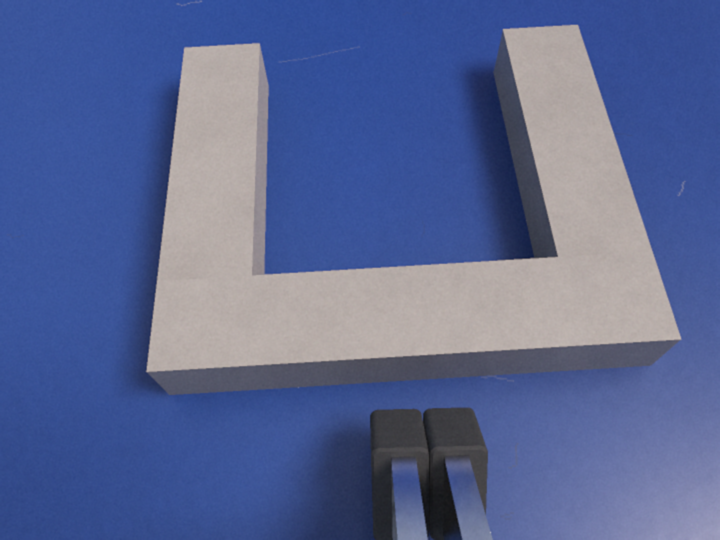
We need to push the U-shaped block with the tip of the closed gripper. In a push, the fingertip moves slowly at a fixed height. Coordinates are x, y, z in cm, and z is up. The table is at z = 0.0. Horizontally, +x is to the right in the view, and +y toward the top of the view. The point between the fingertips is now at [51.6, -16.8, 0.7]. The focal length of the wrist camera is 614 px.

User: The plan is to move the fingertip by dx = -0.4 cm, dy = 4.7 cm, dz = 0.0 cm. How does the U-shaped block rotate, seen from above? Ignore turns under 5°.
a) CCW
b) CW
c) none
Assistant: c

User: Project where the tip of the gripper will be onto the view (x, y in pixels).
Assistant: [396, 250]

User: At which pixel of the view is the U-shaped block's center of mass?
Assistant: [397, 223]
